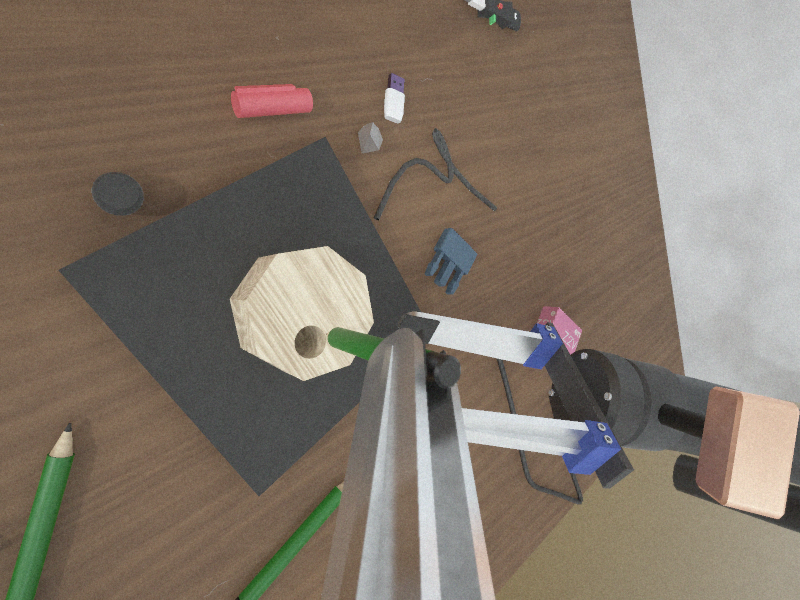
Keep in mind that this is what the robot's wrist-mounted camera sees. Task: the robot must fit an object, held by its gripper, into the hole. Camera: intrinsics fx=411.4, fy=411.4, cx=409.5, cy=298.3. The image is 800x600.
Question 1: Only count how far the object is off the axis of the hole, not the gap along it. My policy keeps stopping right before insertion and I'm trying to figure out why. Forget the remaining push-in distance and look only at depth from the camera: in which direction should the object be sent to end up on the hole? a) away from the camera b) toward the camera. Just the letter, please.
b
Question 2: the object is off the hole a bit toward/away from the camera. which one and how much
away, 3.1 mm
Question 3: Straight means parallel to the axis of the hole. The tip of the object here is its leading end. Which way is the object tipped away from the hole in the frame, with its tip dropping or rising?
rising
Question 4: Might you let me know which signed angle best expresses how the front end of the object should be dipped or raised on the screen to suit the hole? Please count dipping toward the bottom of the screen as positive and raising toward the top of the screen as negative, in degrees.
+2°
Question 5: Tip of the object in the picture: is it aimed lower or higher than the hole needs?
higher
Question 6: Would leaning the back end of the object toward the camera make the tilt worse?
Yes
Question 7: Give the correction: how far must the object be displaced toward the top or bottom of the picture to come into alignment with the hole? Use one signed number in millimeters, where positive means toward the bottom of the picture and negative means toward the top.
+6.2 mm
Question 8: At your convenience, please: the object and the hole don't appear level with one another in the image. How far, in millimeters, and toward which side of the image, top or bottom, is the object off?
Toward the top, 6.2 mm
